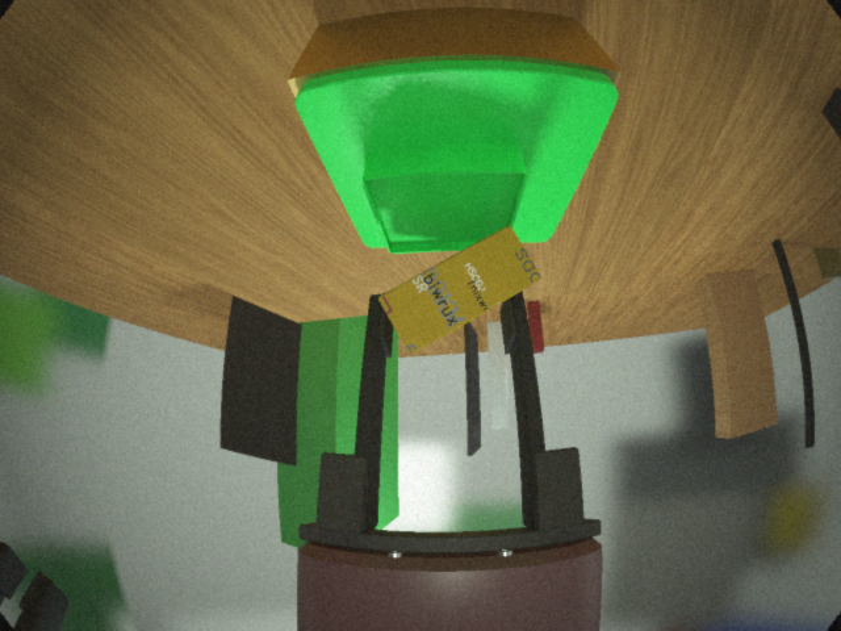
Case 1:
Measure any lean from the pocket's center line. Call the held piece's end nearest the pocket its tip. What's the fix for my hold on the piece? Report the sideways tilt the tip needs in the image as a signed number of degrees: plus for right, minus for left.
28°
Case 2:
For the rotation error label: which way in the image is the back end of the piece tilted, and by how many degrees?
Right, 28°
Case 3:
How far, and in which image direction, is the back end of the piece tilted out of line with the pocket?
28° to the right
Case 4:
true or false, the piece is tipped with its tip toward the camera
true
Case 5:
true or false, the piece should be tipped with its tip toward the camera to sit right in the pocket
false
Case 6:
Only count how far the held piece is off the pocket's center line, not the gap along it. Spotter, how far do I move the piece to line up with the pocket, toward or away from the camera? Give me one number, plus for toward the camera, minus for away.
+13.6 mm
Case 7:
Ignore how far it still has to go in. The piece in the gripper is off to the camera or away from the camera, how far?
Away from the camera, 13.6 mm.
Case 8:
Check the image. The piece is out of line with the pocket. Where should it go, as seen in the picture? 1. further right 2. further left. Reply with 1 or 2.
1
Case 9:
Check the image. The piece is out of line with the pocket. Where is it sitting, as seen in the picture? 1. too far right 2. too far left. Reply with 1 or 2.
2
